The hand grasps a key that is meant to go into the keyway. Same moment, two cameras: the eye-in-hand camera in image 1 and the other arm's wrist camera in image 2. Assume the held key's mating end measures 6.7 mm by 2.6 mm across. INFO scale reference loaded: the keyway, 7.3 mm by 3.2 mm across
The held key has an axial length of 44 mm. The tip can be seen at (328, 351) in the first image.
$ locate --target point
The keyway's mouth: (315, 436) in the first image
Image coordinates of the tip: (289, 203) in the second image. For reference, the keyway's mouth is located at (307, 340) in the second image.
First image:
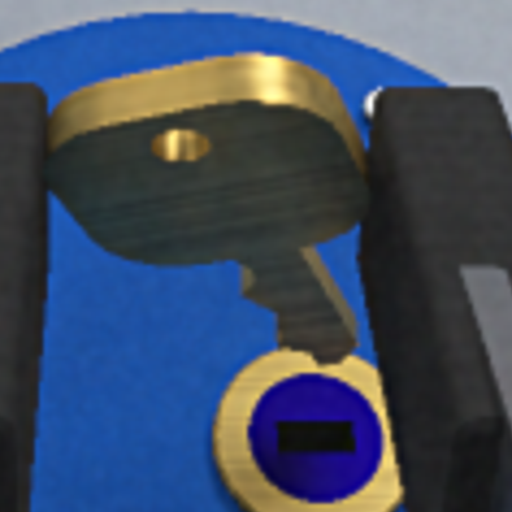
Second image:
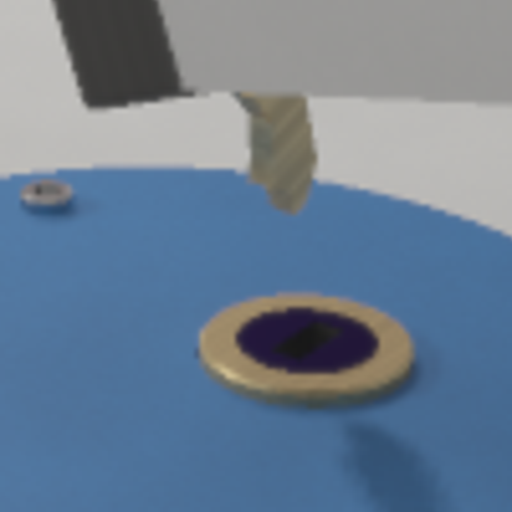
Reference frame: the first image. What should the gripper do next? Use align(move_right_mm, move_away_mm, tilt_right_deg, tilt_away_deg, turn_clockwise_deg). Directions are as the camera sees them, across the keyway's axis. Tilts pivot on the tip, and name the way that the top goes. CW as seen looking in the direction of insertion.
align(0.8, -2.5, 20, 8, -1)

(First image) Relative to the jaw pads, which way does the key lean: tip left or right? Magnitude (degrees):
21° right
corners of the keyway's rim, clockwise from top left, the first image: (275, 420), (353, 420), (356, 452), (278, 453)
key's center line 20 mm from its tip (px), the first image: (263, 251)
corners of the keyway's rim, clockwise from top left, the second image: (269, 350), (314, 321), (344, 331), (299, 361)
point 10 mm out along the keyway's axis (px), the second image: (312, 238)
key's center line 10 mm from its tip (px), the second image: (272, 118)
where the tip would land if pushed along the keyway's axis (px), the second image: (282, 332)
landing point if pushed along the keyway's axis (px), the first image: (314, 410)

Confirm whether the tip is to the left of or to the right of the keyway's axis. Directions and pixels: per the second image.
left

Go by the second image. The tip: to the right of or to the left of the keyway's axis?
left
